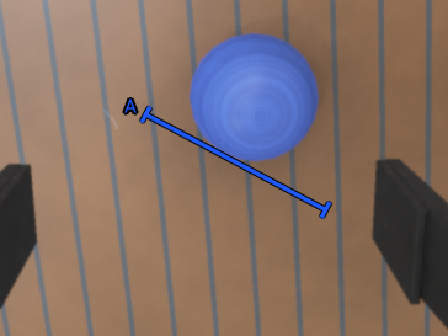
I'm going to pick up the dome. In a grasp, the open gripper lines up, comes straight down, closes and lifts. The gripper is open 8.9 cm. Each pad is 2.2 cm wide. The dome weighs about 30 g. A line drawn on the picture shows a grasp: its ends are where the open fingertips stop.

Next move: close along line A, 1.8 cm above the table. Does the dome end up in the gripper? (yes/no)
no
